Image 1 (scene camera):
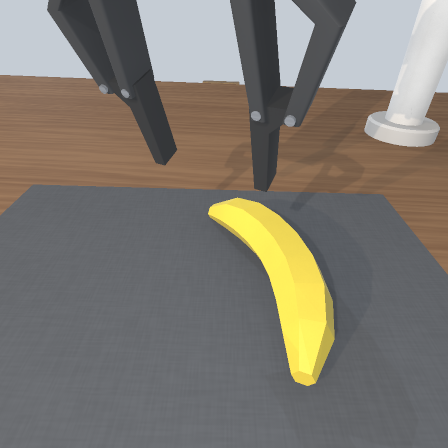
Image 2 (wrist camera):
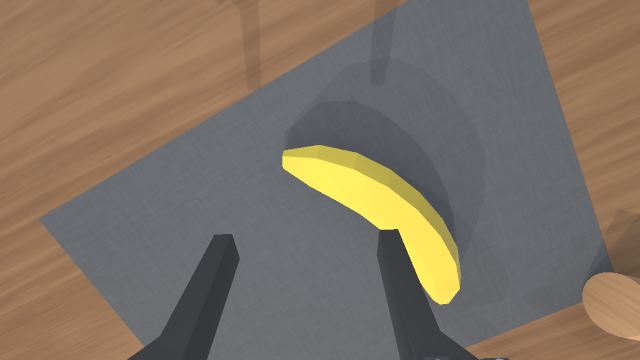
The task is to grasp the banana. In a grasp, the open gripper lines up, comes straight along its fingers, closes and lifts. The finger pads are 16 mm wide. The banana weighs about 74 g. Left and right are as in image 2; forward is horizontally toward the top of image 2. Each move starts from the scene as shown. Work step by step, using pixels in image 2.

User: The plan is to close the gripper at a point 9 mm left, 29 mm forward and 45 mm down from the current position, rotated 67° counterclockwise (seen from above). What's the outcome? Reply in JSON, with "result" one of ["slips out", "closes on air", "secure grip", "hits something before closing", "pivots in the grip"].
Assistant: Open fingertips: (279, 210) and (315, 111)
Their height above the table: 15 mm
Way in: clear.
The fingers overlap it by 11 mm from their tips.
They meet a corner or a slope.
That's too steep for friction to hold.
Answer: {"result": "slips out"}

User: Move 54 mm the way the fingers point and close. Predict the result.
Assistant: Open fingertips: (260, 179) and (361, 176)
Their height above the table: 9 mm
Way in: a finger hits the banana at (379, 209).
Answer: A finger hits the banana on the way in.
